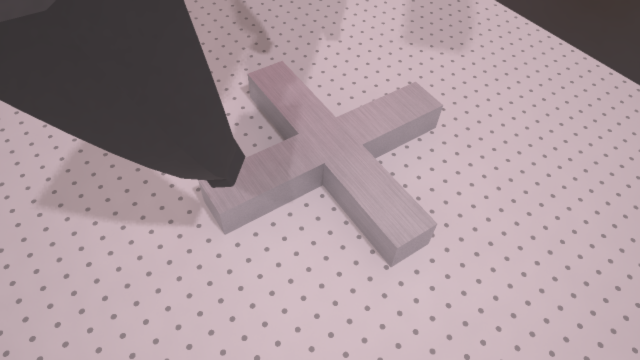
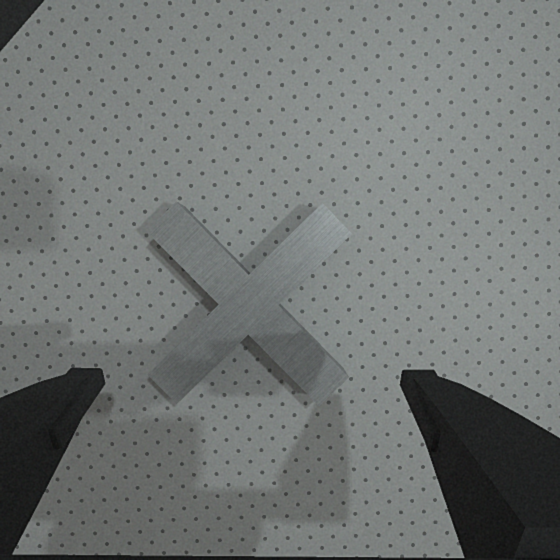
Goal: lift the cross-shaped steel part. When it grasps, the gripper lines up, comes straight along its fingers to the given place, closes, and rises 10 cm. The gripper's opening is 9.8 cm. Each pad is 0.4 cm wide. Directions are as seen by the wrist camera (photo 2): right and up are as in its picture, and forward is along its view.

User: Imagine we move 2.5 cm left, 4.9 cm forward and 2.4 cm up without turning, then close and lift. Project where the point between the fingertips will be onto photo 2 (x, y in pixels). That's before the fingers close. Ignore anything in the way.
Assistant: (205, 297)

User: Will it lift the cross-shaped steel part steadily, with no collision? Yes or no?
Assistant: Yes
